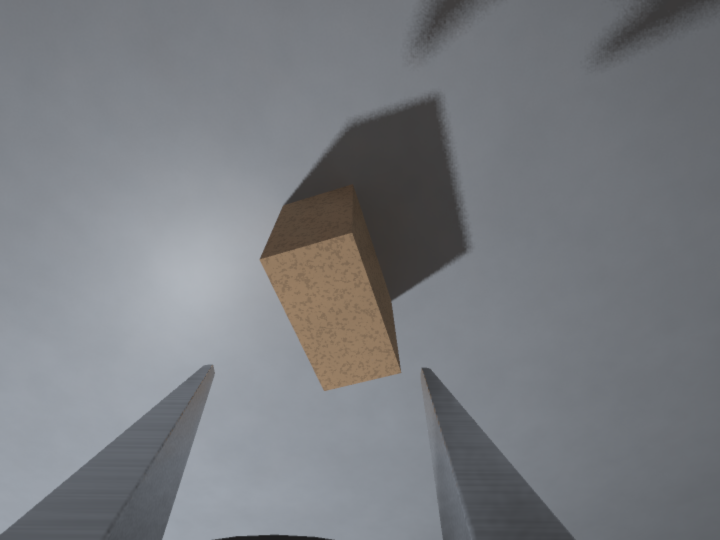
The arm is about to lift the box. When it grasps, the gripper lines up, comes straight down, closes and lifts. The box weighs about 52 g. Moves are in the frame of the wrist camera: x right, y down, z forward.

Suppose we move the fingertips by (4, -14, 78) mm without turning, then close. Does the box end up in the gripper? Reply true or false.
true

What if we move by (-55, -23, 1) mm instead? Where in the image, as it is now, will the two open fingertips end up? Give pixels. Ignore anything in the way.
(42, 295) and (250, 299)

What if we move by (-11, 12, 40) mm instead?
(222, 374) and (381, 376)

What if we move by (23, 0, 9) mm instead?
(291, 362) and (483, 365)

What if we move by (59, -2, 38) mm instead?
(389, 340) and (548, 343)
